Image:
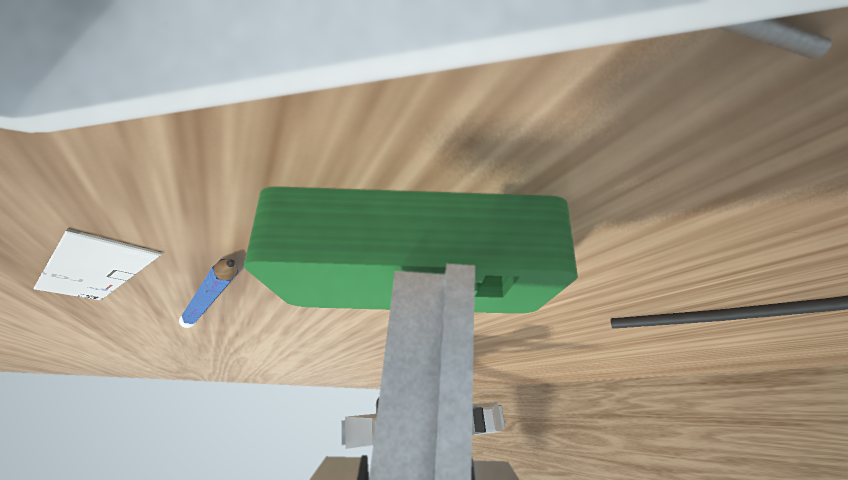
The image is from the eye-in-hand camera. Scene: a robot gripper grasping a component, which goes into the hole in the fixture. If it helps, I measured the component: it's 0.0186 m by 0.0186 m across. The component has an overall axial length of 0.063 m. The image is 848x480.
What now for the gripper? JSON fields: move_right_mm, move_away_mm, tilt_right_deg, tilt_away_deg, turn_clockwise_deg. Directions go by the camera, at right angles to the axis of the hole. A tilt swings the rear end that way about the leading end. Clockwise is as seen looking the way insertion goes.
{"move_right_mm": 10.9, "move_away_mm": 16.3, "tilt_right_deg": 3, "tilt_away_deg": 5, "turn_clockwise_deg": 1}
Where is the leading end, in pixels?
[432, 278]
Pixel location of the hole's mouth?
[474, 286]
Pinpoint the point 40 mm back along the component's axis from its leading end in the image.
[419, 463]
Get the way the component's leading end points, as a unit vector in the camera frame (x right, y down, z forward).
[0.08, -0.88, 0.47]
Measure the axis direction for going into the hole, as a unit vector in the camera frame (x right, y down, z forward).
[0.03, -0.92, 0.40]
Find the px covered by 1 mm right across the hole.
3.5
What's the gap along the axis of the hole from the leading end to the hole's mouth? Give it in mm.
2.7 mm
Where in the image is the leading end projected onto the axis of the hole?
[474, 296]
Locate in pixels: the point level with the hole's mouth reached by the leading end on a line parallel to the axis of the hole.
[433, 268]
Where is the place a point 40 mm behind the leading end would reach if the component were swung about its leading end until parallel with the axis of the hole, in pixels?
[429, 462]
